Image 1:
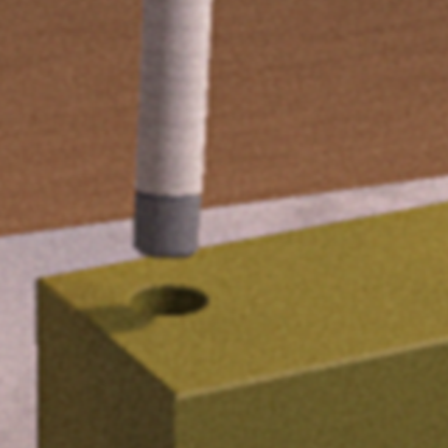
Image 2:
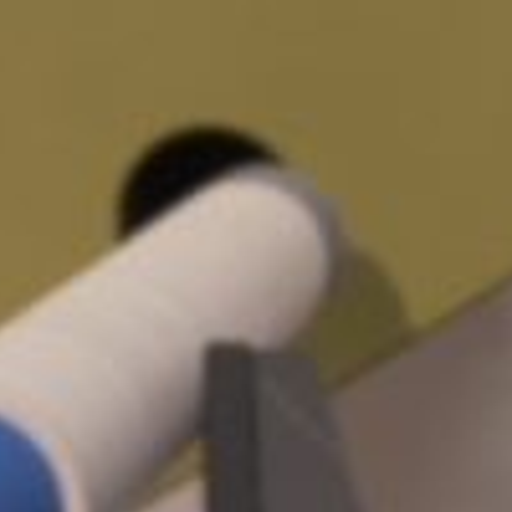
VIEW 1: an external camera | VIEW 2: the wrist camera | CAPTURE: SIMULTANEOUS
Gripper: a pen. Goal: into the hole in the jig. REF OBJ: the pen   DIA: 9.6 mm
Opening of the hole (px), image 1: (167, 299)
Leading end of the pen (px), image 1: (165, 254)
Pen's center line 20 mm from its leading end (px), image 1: (171, 117)
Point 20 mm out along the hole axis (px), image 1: (169, 172)
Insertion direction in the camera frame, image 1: [-0.01, 0.92, 0.39]
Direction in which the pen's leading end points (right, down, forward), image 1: [-0.05, 0.98, 0.20]
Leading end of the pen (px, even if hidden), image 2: (269, 243)
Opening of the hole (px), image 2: (208, 220)
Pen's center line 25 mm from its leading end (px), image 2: (195, 307)
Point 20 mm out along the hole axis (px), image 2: (216, 272)
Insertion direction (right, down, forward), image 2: [0.00, -0.23, 0.97]
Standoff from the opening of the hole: 8.7 mm
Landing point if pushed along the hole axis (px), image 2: (263, 222)
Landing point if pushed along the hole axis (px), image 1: (164, 309)
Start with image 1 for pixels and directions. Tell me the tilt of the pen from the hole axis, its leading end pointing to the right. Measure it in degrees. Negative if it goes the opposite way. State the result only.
-2
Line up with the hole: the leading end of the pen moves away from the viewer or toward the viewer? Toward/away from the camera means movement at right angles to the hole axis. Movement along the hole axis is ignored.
Away
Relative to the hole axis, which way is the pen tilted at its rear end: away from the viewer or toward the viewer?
Away
